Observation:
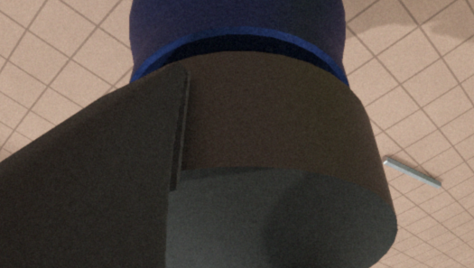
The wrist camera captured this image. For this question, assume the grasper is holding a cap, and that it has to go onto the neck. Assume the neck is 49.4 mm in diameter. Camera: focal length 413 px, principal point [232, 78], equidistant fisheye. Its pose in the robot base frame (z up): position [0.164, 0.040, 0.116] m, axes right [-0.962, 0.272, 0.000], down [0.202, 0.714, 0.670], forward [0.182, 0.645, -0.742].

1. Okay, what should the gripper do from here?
It's lined up and straight, so guide it straight on.
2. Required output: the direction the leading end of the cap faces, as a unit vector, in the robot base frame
[0.00, 0.01, -1.00]
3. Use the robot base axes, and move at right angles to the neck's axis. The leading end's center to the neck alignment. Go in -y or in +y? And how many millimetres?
-y, 0.2 mm
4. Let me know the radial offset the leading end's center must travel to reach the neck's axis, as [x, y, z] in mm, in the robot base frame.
[-0.1, -0.2, 0.0]
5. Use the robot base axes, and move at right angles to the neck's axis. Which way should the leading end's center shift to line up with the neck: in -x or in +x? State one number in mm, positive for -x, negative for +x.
+0.1
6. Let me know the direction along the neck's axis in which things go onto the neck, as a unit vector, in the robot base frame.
[0.00, 0.00, -1.00]
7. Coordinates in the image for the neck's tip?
[239, 124]
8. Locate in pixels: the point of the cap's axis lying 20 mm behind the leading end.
[239, 246]
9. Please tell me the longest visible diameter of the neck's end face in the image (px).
220 px
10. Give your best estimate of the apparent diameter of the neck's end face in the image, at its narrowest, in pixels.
150 px
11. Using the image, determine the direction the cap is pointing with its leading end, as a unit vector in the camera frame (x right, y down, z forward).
[0.00, -0.67, 0.75]
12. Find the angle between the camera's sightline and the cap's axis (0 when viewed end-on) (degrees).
52.4 deg
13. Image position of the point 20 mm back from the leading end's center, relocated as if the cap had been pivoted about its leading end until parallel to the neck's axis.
[240, 246]
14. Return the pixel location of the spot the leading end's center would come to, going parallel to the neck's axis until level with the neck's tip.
[238, 125]
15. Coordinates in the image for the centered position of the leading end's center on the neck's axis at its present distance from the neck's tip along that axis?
[239, 154]
